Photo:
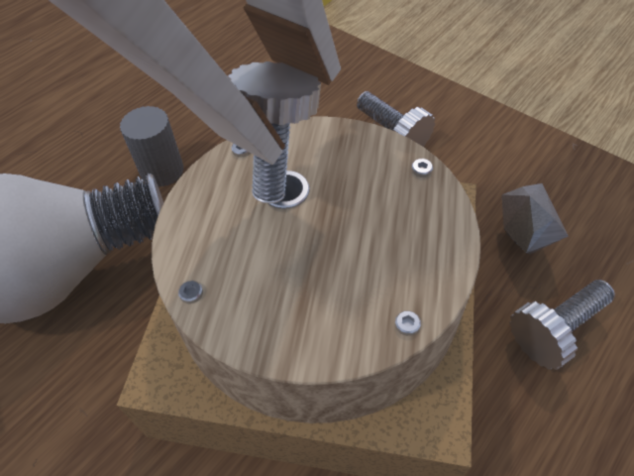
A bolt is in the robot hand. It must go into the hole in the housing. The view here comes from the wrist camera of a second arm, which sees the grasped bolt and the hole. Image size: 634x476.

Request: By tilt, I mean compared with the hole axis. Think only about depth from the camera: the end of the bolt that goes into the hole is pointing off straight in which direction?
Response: Toward the camera
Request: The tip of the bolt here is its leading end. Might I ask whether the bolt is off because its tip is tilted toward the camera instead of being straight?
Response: Yes
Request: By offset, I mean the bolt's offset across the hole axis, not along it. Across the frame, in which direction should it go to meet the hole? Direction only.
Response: right
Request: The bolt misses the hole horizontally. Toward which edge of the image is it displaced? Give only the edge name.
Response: left
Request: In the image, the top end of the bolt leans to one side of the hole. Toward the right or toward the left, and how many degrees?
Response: Toward the right, 10°
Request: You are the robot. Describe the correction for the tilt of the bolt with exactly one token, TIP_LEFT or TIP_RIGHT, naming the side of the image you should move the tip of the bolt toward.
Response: TIP_RIGHT
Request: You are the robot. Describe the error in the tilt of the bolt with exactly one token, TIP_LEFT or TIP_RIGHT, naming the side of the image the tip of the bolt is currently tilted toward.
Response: TIP_LEFT
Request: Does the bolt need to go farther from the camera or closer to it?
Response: Farther from the camera, by 5.2 mm.
